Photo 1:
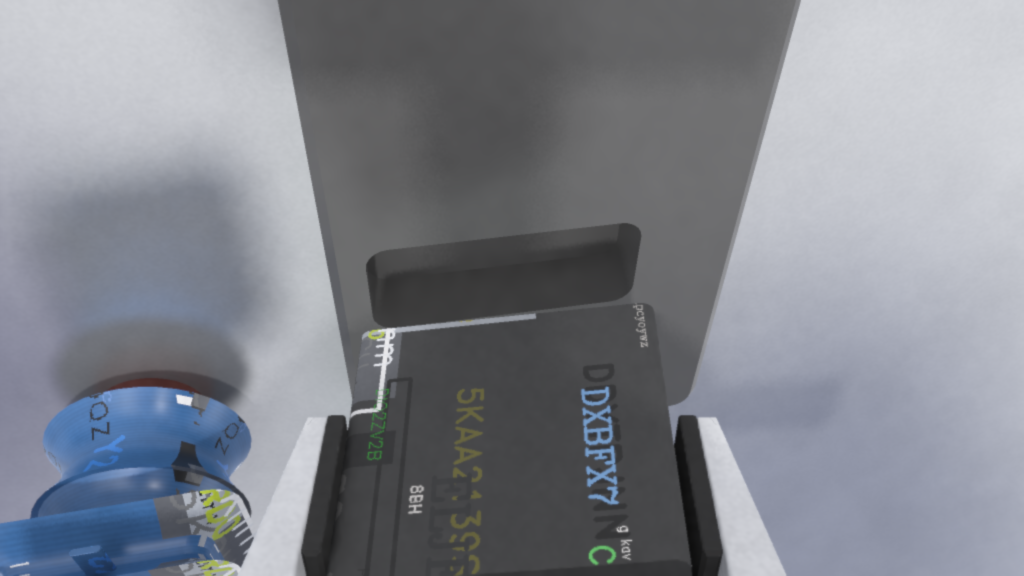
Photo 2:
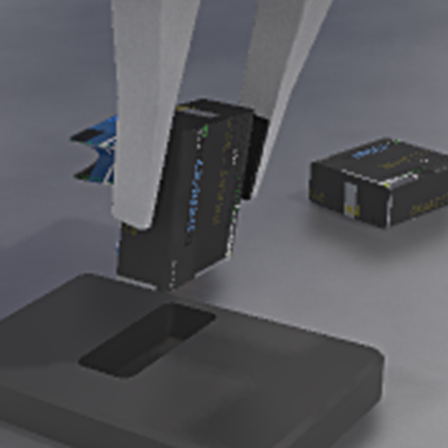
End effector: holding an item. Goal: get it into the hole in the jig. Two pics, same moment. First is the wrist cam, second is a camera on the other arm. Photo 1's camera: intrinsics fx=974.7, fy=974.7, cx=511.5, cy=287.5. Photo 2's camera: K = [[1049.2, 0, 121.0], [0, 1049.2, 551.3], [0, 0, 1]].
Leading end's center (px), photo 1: (512, 354)
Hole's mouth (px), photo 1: (505, 277)
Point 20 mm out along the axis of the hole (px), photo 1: (528, 376)
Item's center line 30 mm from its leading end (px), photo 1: (512, 542)
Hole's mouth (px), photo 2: (149, 338)
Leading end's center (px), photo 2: (176, 266)
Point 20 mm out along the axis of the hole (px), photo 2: (144, 270)
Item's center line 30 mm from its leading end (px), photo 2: (191, 148)
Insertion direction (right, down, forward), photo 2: [0.07, 0.78, 0.62]
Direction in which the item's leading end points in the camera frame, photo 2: [-0.10, 0.83, 0.55]
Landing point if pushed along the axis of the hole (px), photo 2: (179, 341)
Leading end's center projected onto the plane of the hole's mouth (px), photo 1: (488, 243)

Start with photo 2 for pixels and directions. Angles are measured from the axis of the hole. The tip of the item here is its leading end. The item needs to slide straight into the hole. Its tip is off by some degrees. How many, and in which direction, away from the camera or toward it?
5 degrees, toward the camera.

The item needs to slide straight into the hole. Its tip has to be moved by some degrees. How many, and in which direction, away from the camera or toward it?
5 degrees, away from the camera.

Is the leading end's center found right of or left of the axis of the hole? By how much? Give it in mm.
Right, 8.3 mm

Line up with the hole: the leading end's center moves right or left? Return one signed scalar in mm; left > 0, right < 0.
8.3

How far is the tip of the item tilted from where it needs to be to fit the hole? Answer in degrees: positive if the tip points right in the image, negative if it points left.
-10°

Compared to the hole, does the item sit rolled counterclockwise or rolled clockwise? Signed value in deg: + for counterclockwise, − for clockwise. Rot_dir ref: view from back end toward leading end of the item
9

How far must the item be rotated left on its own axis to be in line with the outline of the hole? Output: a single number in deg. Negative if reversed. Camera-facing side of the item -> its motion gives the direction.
9

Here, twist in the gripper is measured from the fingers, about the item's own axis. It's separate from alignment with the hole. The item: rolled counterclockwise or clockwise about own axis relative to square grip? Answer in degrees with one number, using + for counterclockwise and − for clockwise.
8

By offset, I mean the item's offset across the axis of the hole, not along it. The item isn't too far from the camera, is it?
No, it isn't.
